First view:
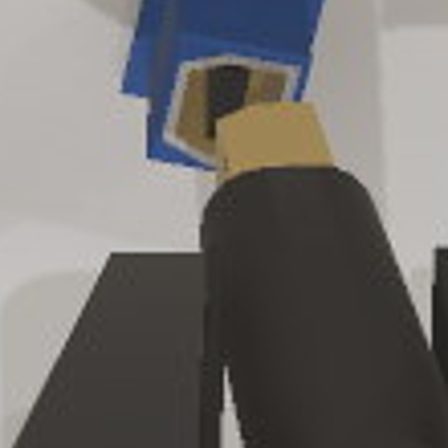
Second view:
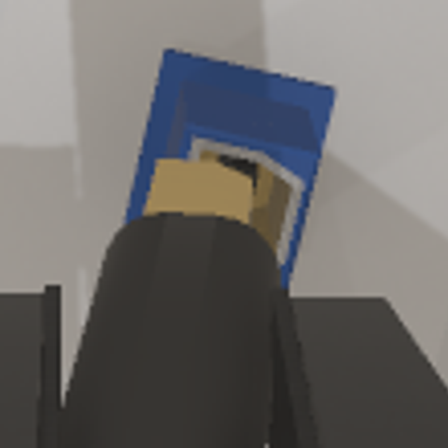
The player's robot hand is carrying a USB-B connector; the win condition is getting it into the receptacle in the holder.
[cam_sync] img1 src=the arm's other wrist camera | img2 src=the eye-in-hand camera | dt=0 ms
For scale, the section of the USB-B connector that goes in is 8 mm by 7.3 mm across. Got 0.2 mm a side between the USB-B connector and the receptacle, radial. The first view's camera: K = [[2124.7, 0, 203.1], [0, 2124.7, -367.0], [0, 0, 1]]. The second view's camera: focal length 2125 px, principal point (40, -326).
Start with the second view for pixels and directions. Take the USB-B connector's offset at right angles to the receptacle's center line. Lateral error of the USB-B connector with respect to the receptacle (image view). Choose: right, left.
Left

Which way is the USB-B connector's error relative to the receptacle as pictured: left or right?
Left

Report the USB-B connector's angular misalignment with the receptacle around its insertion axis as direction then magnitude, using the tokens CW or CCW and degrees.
CCW 12

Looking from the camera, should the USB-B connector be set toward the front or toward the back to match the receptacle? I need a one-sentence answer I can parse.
It should be set toward the back.

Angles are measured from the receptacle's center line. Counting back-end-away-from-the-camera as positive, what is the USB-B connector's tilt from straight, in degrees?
4 degrees

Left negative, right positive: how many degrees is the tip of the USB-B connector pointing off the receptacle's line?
7°

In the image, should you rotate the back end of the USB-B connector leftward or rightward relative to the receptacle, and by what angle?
Rightward, 7°
